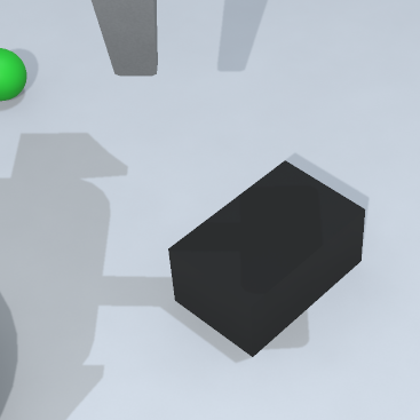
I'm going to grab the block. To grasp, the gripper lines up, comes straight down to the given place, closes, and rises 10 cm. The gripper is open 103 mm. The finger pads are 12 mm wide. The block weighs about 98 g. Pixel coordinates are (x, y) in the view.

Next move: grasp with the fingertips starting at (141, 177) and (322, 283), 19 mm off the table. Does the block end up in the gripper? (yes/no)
yes
